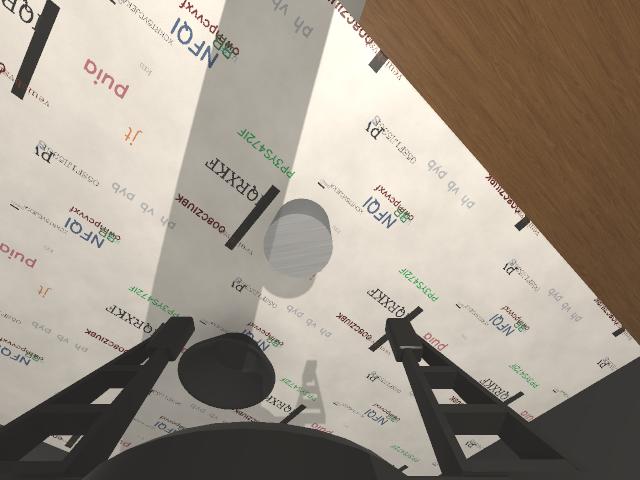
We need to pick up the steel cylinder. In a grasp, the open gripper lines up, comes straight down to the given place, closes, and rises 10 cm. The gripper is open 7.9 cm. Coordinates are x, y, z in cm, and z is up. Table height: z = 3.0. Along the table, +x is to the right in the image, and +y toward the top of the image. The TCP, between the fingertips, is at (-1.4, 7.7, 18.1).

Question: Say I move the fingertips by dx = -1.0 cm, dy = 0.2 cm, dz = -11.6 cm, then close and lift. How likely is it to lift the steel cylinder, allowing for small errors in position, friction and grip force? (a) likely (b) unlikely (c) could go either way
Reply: a

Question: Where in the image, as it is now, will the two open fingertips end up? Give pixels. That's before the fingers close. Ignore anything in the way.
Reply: (244, 229) and (338, 230)

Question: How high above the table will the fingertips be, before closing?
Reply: 3.5 cm

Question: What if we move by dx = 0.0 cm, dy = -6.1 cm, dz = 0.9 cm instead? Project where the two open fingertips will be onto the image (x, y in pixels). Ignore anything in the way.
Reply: (209, 442) and (377, 442)

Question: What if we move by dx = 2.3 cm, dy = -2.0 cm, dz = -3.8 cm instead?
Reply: (270, 308) and (405, 309)
